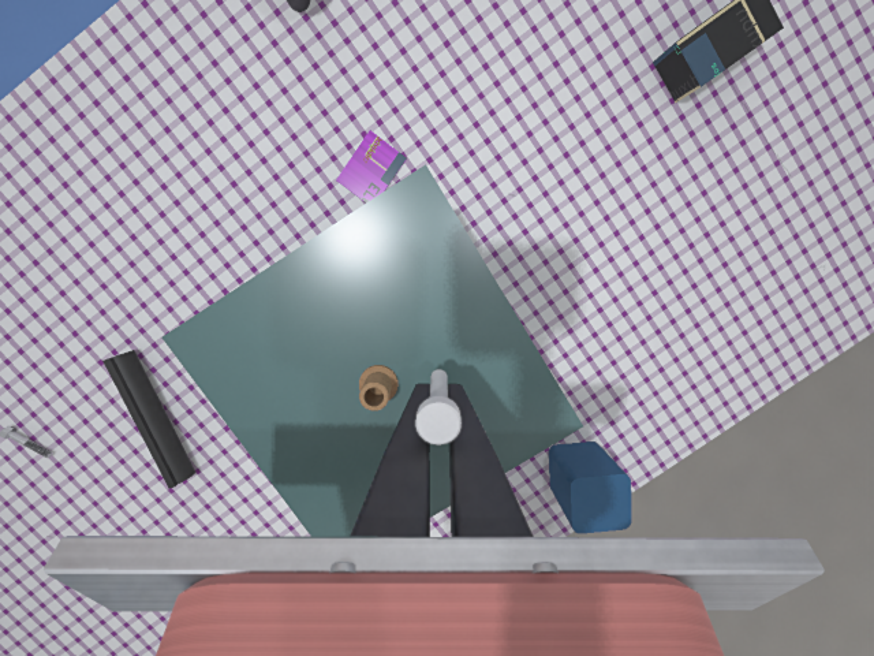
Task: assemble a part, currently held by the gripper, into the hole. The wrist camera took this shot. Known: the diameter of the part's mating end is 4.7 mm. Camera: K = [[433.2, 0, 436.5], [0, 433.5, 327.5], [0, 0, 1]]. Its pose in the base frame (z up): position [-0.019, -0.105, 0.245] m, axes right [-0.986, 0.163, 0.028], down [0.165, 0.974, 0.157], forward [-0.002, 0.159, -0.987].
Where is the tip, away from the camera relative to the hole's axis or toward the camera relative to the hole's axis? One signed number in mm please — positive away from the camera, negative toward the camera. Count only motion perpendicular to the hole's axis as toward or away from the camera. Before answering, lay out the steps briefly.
Tip at (439, 377), hole at (373, 397)
Gap along the axis ≈ 8.3 mm
Pushed straight in, it lands at (438, 370)
Its miss has a component of 36.0 px toward the camera
Scale that way ≈ 3.12 px/mm
Offset = 36.0 / 3.12 = 11.5 mm
Answer: -11.5
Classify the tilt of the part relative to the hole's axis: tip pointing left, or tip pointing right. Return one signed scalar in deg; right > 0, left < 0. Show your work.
Tip at (439, 377)
30 mm back along its center line: (438, 422)
If it were straight, that would be at (443, 413)
The difference has a component of 3.4 px left
At about 4.47 px/mm, that's 3.4 / 4.47 = 0.8 mm
Its tail end leans asin(0.8 / 30) = 2° that way, so its tip points right
Answer: +2
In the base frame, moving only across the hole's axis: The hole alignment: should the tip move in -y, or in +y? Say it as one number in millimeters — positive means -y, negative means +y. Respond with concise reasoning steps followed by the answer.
Move right ≈ -18.5 mm, along [-0.95, 0.31, 0.00]
Move away from the camera ≈ 11.5 mm, along [0.31, 0.95, 0.00]
y: -18.5 × 0.31 + 11.5 × 0.95 = 5.2 mm
Answer: -5.2
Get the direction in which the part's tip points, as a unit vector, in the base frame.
[-0.05, -0.06, -1.00]
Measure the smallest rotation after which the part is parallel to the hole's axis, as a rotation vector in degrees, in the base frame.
[3, -3, 0]
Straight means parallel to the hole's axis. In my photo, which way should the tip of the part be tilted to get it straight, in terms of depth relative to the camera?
Away from the camera
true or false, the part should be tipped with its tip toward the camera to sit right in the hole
false
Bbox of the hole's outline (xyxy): [363, 387, 383, 406]
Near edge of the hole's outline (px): (375, 387)
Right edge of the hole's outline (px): (383, 398)
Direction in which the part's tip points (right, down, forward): [0.01, -0.22, 0.97]
